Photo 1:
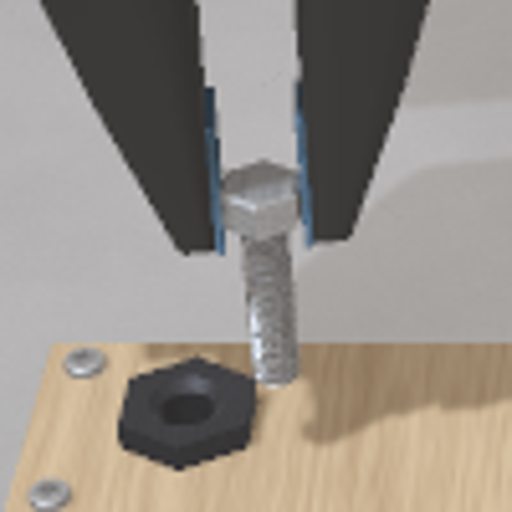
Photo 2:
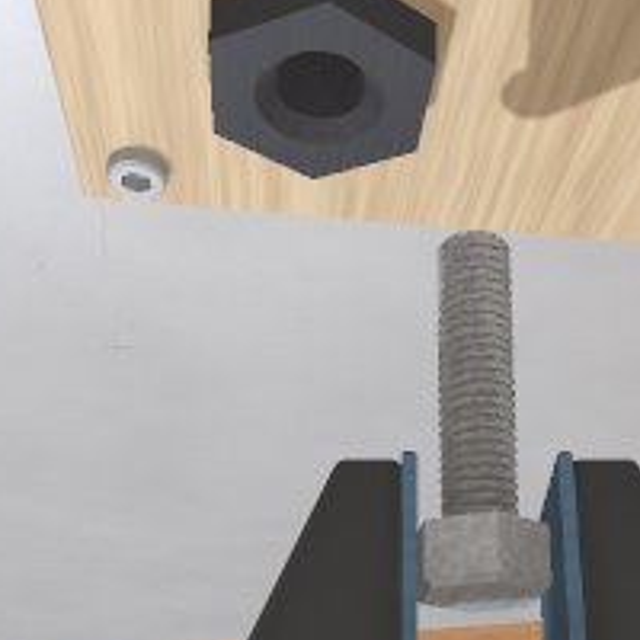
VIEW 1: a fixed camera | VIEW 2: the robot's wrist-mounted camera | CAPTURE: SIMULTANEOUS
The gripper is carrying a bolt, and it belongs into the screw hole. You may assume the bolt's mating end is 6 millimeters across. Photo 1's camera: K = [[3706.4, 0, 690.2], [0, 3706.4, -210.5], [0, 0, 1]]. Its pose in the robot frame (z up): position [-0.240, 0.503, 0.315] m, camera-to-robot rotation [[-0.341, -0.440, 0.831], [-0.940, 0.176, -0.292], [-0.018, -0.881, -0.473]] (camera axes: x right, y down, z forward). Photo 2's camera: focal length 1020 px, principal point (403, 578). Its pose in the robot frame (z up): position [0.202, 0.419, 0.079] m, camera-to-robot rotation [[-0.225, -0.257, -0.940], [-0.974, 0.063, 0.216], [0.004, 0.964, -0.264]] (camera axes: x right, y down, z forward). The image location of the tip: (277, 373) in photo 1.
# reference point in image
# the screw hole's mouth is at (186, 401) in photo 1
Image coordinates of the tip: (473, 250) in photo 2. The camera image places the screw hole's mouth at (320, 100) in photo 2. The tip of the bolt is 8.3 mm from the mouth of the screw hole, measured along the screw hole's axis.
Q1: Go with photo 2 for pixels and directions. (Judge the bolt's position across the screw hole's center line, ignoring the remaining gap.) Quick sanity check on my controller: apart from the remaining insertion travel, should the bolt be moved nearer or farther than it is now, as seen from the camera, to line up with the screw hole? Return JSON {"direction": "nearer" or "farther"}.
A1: {"direction": "nearer"}
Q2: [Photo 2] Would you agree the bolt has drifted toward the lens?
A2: No
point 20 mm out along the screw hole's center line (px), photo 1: (173, 272)
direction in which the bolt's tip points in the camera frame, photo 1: [0.02, 0.88, 0.47]
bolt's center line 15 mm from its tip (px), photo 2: (477, 422)
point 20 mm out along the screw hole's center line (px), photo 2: (315, 338)
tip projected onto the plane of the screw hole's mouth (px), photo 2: (470, 161)
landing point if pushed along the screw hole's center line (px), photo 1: (281, 427)
